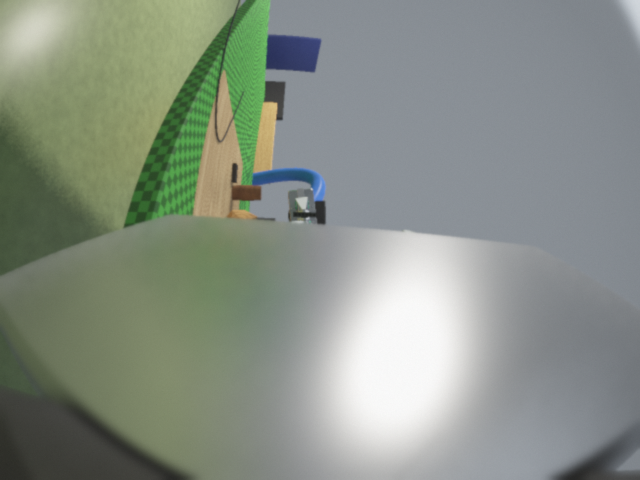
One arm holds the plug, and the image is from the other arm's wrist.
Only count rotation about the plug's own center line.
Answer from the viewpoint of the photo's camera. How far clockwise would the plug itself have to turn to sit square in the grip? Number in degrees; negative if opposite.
-8

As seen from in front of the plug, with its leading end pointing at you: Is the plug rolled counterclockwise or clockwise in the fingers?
clockwise

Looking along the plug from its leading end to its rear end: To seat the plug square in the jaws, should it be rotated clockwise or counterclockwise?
counterclockwise
